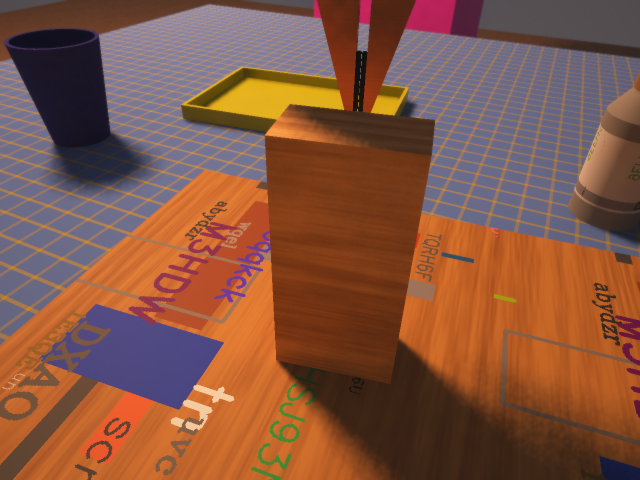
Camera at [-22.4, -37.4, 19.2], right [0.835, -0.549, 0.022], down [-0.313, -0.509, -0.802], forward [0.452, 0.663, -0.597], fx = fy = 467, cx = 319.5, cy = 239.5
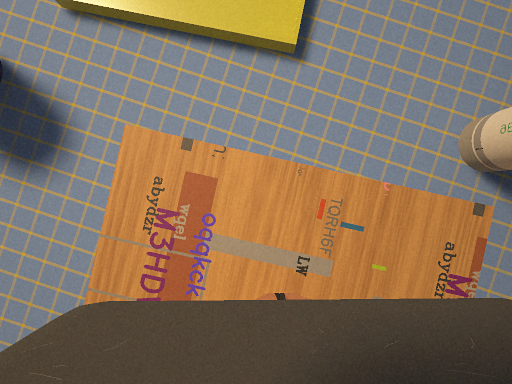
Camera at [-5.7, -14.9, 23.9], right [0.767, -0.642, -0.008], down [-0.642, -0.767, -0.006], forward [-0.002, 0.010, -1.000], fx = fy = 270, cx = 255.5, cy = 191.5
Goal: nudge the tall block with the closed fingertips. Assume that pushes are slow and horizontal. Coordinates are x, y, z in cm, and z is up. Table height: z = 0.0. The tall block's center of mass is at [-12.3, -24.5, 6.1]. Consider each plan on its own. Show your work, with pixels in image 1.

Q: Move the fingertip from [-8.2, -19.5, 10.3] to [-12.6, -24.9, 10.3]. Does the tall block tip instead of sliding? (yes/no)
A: Center of mass: [344, 256]
Path: [357, 113] to [350, 180]
The push is 10.3 cm up, and the edge of the base is 1.6 cm past the center of mass.
Tipping takes table friction over about 0.2, and most tables have more.
Answer: yes

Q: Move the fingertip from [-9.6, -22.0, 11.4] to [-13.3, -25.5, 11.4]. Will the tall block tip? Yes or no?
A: Center of mass: [344, 256]
Path: [366, 114] to [344, 166]
The push is 11.4 cm up, and the edge of the base is 1.6 cm past the center of mass.
Tipping takes table friction over about 0.1, and most tables have more.
Answer: Yes
